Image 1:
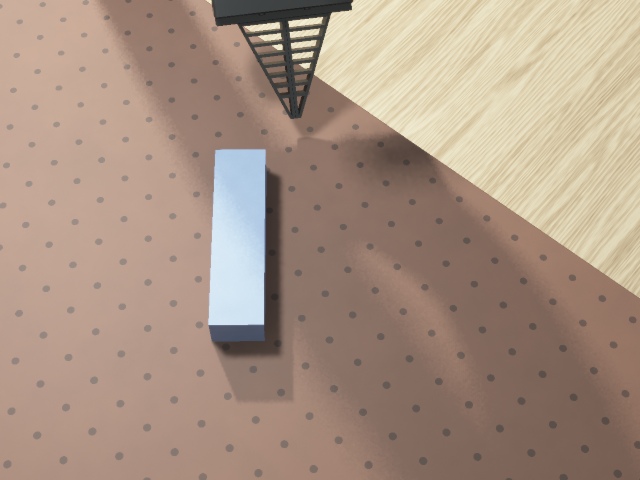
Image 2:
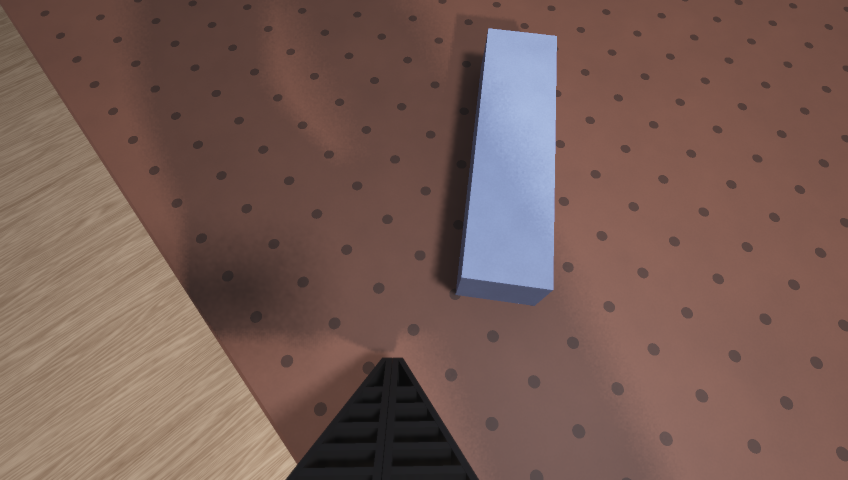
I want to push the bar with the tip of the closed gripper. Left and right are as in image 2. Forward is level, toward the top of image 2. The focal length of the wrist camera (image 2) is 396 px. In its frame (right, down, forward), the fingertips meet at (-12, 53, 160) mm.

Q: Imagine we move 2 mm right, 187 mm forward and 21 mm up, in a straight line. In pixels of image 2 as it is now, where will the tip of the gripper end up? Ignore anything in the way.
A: (405, 0)

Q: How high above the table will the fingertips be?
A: 36 mm

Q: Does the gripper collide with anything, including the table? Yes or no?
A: No
